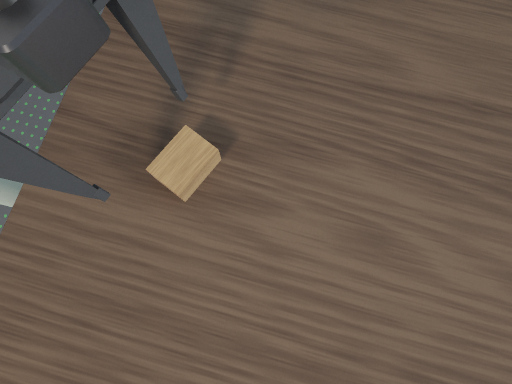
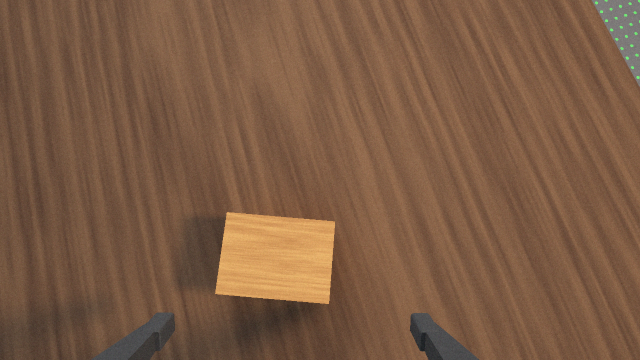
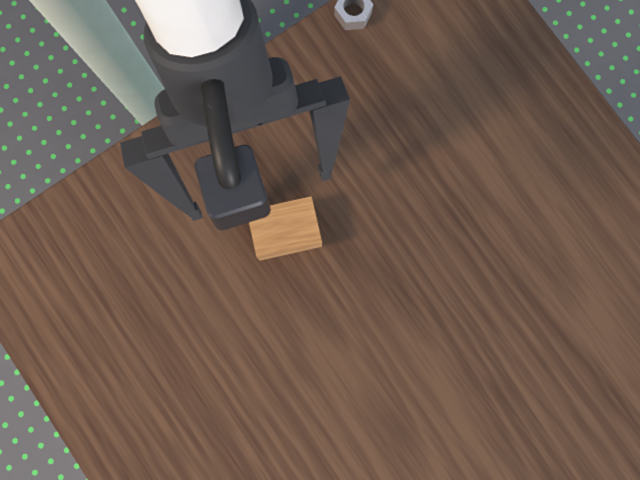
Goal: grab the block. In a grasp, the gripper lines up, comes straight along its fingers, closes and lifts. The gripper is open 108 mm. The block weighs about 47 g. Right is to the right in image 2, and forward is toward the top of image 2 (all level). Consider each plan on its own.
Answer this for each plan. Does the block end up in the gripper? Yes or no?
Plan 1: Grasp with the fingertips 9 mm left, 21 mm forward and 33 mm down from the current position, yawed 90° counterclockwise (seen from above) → Yes
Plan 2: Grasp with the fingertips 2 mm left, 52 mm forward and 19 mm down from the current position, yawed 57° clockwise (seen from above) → No
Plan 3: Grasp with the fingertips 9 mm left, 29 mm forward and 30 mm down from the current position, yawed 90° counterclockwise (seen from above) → Yes
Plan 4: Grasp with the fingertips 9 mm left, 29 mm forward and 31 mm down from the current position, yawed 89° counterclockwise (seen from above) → Yes
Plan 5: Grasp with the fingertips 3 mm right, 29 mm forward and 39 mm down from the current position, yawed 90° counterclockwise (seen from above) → Yes
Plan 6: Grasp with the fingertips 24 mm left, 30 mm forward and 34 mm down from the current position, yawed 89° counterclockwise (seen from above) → Yes
